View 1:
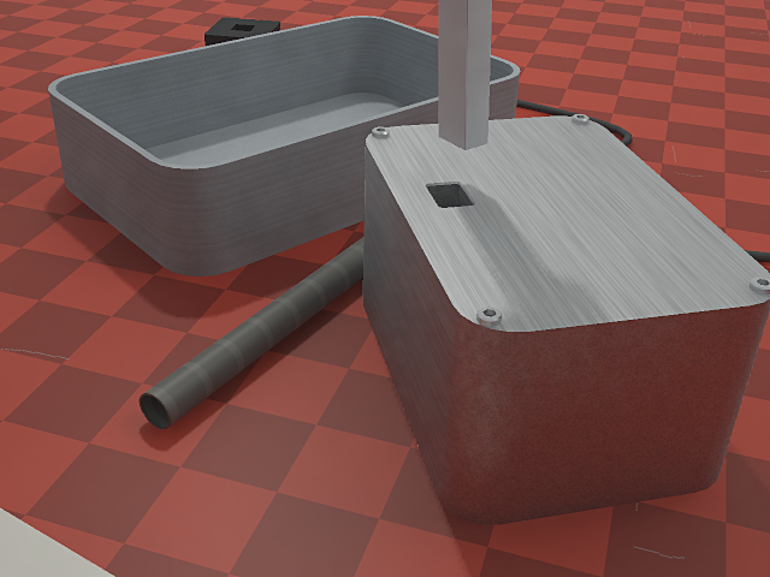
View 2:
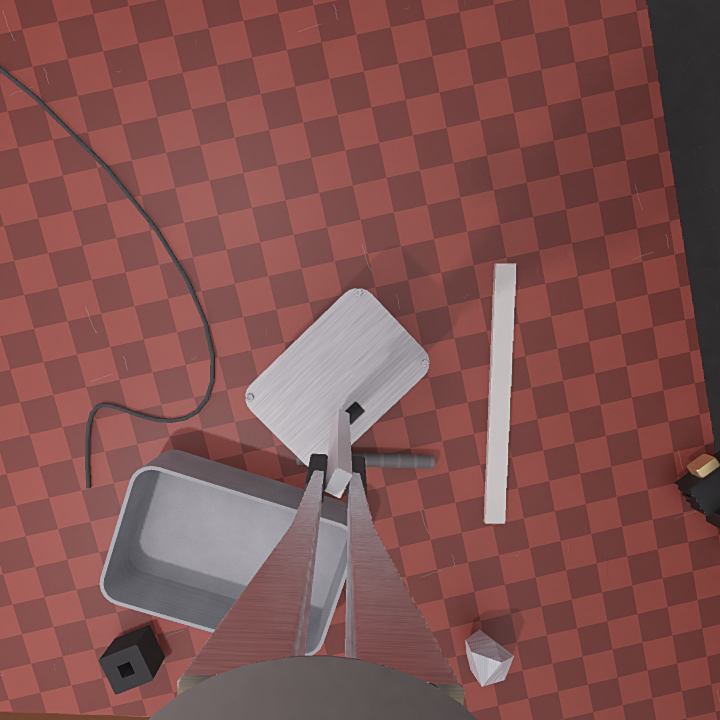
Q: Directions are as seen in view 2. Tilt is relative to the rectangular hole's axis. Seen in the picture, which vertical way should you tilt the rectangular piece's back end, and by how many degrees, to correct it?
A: Up, 4°
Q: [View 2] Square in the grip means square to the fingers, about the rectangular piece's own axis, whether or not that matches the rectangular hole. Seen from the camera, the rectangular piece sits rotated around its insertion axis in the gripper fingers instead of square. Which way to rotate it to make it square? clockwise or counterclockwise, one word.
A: counterclockwise
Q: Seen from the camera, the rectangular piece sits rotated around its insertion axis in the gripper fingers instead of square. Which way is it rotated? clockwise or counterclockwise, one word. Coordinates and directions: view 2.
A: clockwise
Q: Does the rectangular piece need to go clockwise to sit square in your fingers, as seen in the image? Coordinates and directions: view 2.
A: No
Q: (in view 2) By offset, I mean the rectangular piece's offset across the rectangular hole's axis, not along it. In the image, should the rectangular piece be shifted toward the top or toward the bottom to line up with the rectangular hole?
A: Toward the top
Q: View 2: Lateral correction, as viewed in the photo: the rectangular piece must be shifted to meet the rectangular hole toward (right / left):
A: Right
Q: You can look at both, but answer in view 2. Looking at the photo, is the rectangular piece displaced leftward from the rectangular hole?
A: Yes
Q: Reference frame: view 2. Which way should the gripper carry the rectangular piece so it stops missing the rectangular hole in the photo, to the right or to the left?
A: It should carry it to the right.
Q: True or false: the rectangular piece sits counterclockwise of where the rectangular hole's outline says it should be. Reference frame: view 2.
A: True.
